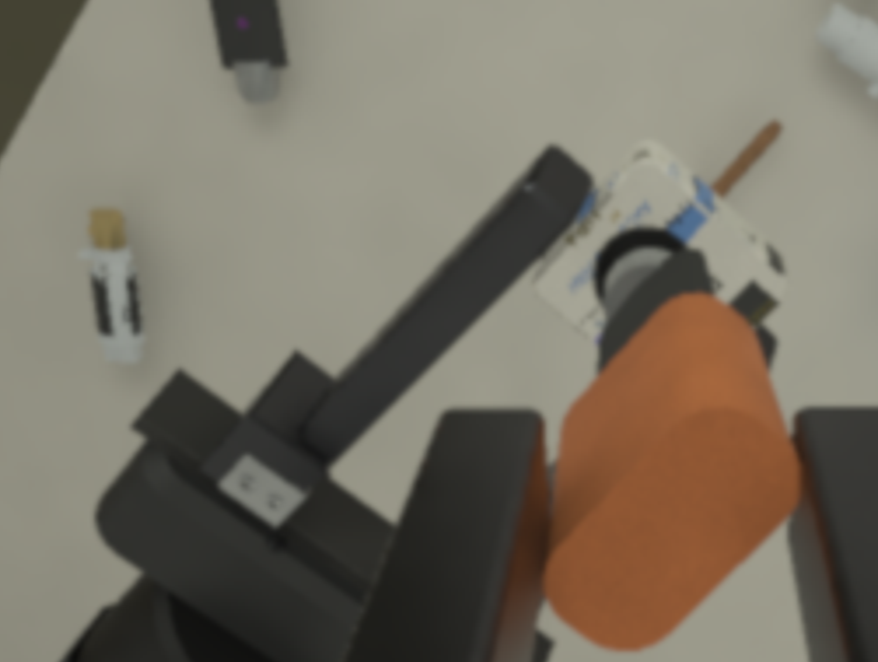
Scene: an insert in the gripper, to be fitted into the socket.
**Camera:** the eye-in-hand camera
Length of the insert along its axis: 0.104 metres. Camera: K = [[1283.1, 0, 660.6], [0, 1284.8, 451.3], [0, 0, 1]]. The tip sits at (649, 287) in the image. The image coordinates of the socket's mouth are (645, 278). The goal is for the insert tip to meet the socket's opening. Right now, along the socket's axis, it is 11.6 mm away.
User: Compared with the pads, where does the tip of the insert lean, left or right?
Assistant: left
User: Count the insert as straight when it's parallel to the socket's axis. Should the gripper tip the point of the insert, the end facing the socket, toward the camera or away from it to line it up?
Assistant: Toward the camera
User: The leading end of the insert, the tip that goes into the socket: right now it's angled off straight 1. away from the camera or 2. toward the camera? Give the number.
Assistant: 1
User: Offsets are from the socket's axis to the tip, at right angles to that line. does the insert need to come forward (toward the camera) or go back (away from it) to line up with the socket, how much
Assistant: back, 2.1 mm
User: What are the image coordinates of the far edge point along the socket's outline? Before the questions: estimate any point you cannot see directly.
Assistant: (643, 323)
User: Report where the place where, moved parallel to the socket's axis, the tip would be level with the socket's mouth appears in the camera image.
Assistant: (650, 267)
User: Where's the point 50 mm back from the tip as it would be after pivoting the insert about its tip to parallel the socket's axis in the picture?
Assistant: (645, 396)
